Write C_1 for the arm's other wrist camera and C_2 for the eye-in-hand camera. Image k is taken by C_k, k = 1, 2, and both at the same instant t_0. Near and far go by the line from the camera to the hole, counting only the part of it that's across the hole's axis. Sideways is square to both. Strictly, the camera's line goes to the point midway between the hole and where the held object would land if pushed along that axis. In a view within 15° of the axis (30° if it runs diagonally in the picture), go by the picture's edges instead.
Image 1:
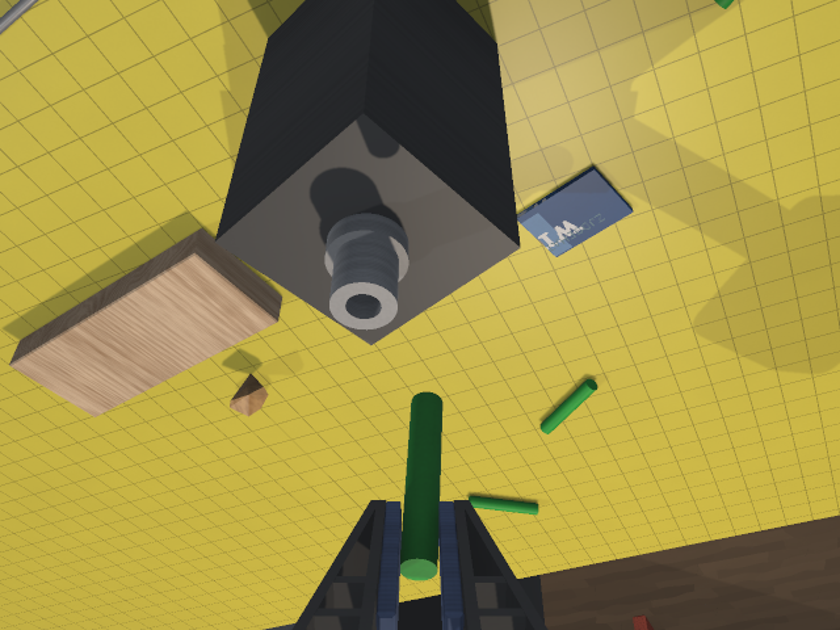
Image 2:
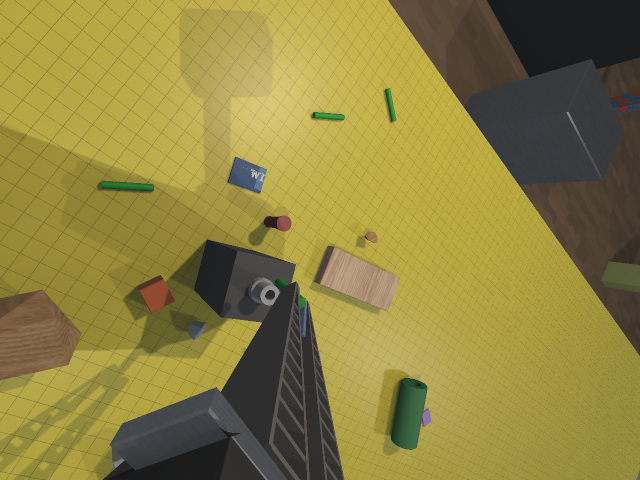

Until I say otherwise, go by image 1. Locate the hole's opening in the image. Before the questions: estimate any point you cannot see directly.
[363, 306]
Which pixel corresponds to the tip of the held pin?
[427, 403]
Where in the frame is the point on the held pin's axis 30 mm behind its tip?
[420, 538]
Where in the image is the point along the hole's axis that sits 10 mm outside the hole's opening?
[360, 344]
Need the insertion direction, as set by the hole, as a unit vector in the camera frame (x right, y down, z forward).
[0.01, -0.73, 0.68]
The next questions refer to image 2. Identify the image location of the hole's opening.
[270, 295]
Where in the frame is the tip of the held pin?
[279, 282]
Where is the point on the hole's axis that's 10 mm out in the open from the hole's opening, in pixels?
[276, 298]
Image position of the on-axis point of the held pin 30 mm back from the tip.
[297, 299]
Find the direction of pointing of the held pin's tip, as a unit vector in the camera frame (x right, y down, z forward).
[-0.42, -0.21, 0.88]
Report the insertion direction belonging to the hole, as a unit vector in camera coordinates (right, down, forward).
[-0.50, -0.11, 0.86]
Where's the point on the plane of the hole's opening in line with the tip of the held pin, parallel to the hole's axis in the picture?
[265, 276]
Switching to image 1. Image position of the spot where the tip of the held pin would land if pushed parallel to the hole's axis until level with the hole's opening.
[427, 320]
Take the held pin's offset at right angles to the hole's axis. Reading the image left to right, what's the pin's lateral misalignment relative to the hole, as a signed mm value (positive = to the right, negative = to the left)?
+13.0 mm
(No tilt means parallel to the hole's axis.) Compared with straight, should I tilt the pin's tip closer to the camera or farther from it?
Closer to the camera.
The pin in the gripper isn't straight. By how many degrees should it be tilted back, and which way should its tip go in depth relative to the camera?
7°, tip toward the camera
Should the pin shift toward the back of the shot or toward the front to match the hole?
Toward the front
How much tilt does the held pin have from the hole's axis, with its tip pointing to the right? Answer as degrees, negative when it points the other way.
+2
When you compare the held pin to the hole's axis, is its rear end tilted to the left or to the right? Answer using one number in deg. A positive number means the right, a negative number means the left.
-2
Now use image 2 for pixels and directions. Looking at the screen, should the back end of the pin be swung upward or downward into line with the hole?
upward
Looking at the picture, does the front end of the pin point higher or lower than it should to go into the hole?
higher
